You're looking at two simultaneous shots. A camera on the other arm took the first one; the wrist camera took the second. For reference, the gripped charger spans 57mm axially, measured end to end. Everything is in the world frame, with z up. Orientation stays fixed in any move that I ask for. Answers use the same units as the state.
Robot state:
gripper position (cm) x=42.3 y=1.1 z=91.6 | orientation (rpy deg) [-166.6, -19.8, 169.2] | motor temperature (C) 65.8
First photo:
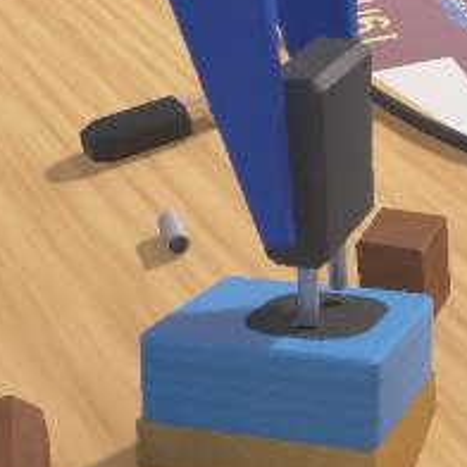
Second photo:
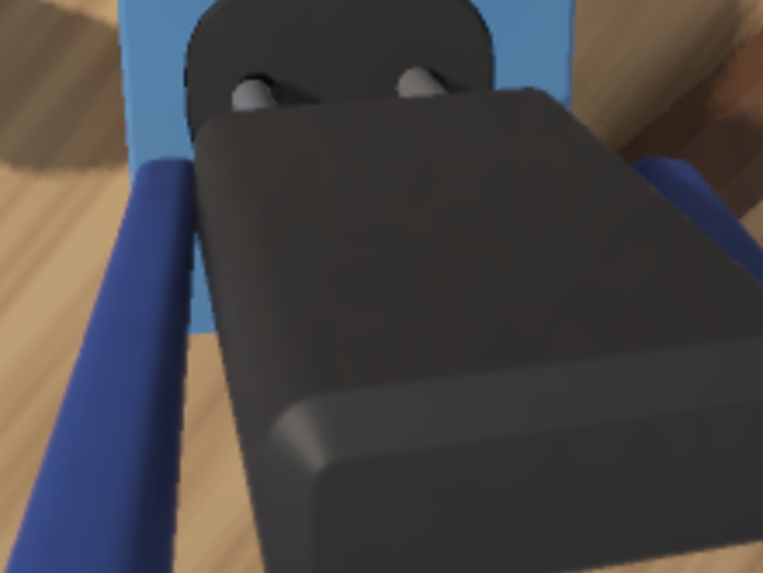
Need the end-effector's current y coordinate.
1.1 cm
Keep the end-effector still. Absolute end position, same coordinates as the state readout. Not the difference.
x=42.3 y=1.1 z=91.6
